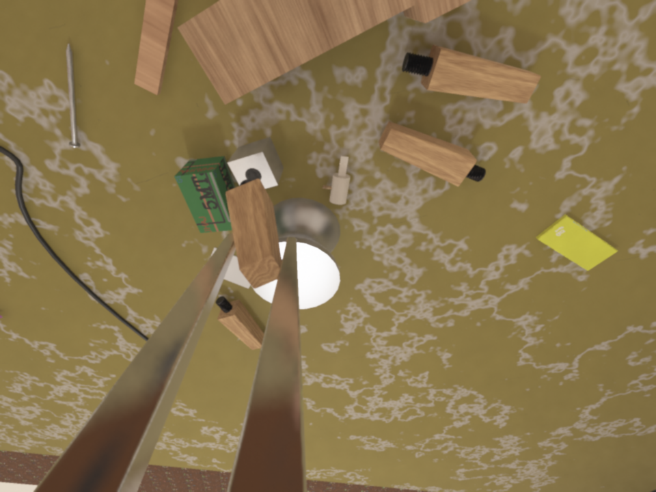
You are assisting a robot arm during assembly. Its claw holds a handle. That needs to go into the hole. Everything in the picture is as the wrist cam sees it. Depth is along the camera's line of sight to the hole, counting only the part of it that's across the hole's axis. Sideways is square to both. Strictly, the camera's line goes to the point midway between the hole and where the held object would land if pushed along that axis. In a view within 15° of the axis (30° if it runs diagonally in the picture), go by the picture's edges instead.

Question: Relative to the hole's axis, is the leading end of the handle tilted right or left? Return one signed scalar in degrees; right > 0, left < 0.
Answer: -16.5
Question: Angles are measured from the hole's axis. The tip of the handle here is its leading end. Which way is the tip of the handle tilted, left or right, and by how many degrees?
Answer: Left, 16.5 degrees
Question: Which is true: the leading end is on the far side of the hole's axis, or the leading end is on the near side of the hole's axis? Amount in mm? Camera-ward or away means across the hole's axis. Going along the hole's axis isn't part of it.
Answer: Near side, 3 mm
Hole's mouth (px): (253, 175)
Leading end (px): (248, 186)
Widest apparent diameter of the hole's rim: 17 px
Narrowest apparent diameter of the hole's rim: 14 px
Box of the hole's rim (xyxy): [245, 168, 261, 183]
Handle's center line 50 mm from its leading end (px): (256, 238)
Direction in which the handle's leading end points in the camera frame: [-0.27, -0.63, 0.73]
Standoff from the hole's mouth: 19 mm
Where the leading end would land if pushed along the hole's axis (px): (255, 172)
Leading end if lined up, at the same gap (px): (246, 189)
